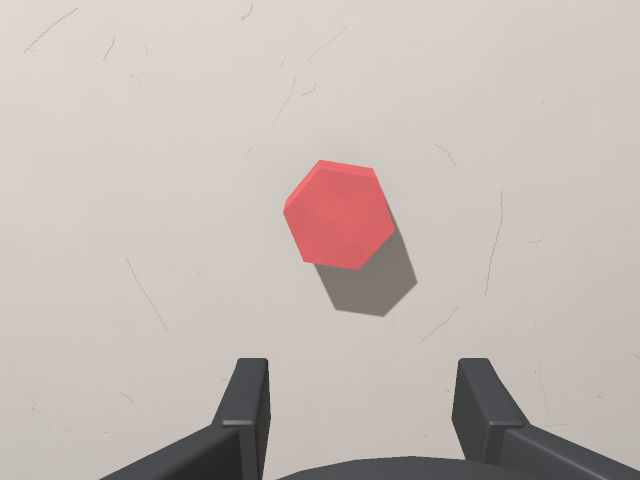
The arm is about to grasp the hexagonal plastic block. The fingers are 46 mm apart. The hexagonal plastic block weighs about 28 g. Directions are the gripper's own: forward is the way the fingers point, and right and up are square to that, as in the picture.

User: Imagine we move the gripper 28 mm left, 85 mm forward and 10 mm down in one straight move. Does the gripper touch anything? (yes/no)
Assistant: no

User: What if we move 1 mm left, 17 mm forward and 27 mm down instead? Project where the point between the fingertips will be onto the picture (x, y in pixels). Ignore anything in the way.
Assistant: [350, 426]

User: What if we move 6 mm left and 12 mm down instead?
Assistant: [335, 426]
